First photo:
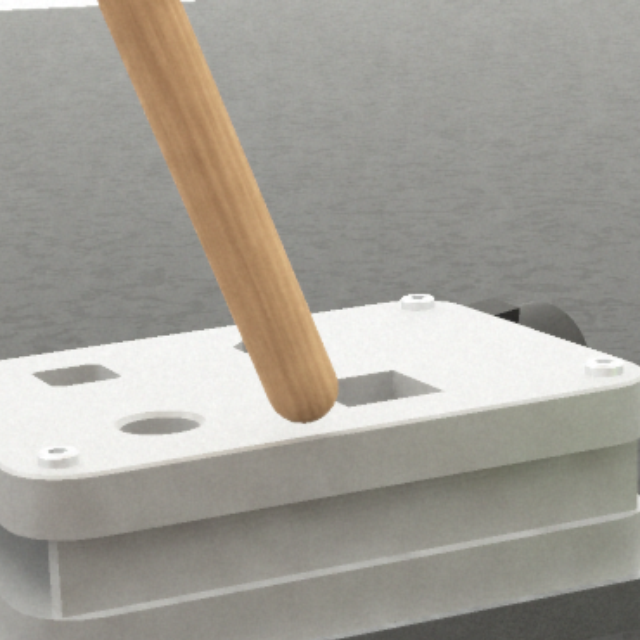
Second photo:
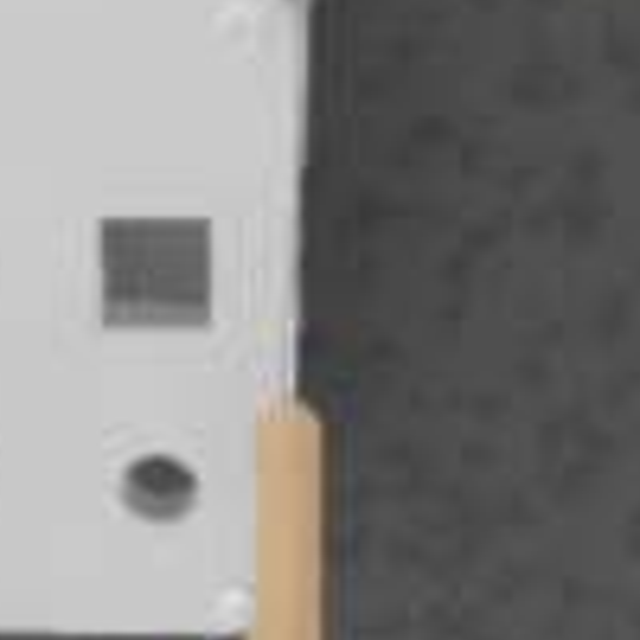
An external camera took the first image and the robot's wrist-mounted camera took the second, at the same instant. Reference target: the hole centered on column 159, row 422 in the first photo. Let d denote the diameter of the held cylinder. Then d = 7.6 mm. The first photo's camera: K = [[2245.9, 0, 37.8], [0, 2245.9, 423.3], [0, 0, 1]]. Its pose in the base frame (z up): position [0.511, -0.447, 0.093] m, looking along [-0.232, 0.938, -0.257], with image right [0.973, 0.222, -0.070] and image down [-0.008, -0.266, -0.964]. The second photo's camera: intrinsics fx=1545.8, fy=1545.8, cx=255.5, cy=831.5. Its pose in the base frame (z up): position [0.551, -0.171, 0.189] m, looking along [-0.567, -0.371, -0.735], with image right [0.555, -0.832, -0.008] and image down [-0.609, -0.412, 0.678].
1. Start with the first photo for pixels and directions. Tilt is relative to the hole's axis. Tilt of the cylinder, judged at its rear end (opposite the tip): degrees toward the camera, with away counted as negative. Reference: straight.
8.4°
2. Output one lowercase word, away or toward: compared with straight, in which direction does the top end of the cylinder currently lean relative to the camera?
toward
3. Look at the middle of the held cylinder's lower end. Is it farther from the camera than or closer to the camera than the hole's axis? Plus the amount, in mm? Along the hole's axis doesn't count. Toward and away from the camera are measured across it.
Closer, 8.5 mm
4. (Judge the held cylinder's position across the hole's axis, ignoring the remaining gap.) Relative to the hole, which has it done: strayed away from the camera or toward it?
toward
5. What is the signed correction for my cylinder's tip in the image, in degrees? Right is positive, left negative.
-19.2°
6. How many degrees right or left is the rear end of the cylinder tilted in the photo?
19.2° left.
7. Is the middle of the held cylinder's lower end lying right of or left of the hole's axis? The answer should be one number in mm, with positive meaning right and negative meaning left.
16.6
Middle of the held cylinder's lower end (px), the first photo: (314, 417)
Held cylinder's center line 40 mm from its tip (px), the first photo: (170, 74)
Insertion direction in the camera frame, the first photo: [0.07, 0.96, 0.26]
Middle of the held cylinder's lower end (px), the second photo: (287, 410)
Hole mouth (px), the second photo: (160, 491)
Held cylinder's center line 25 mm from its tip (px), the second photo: (284, 595)
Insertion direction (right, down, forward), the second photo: [0.01, -0.68, 0.74]
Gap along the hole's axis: 2.0 mm
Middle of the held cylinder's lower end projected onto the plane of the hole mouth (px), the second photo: (287, 402)
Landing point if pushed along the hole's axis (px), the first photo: (315, 435)
